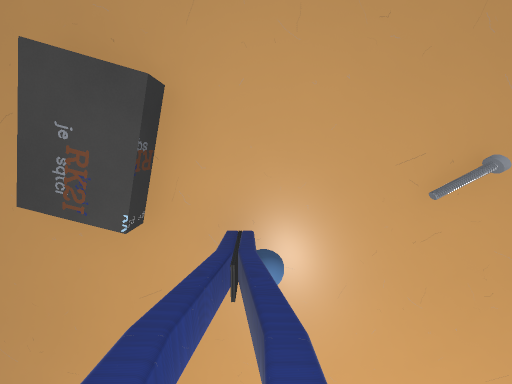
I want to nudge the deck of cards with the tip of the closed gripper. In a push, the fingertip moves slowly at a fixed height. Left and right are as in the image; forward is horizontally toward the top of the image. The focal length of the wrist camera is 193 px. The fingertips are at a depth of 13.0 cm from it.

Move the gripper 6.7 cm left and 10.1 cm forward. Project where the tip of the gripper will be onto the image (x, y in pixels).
[118, 80]

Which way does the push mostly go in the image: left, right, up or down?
up

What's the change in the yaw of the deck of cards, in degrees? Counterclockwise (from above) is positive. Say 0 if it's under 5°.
32

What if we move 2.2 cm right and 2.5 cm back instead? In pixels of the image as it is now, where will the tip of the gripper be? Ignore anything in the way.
[272, 277]

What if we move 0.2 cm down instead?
[239, 243]
